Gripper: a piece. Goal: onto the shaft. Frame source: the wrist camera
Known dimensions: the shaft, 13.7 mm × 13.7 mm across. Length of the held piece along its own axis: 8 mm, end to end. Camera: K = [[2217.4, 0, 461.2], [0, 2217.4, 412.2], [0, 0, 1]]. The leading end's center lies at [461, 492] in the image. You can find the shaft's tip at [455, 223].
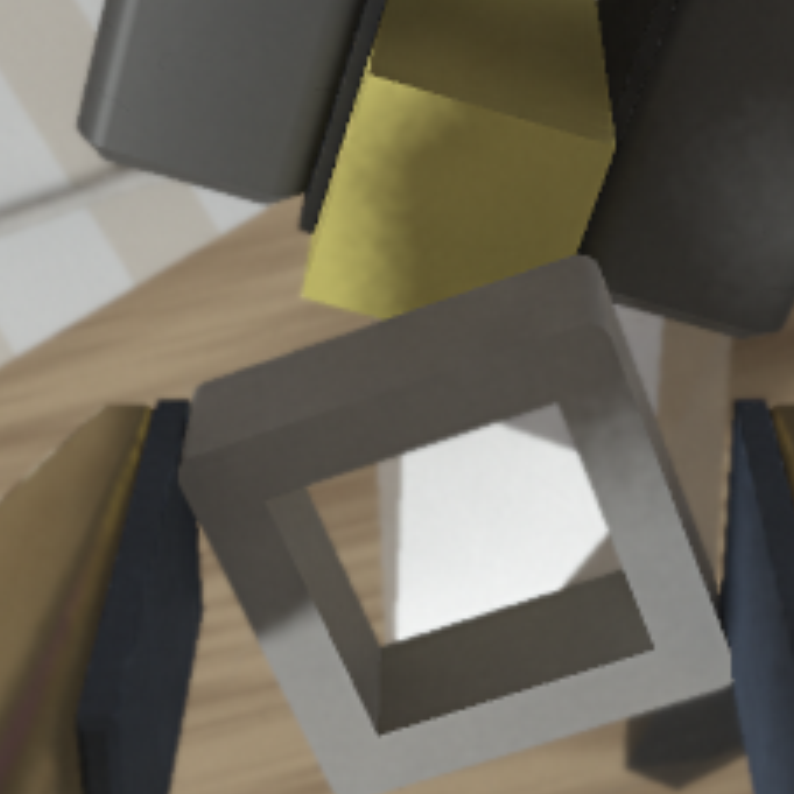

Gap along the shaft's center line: 1.1 cm
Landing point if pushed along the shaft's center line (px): [463, 390]
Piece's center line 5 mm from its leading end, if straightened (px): [460, 545]
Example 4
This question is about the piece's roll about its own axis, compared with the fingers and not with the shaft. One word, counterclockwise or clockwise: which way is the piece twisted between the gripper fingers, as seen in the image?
counterclockwise
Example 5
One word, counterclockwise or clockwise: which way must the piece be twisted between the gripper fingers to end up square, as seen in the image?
clockwise
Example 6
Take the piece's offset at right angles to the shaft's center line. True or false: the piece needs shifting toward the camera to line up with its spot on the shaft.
True
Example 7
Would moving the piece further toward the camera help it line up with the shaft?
Yes
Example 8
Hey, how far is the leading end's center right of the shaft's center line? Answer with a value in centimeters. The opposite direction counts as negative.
0.1
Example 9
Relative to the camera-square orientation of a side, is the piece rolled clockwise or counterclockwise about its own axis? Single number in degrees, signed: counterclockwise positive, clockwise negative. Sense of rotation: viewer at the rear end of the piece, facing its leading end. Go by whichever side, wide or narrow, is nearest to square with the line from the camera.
19
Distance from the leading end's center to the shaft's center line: 1.0 cm
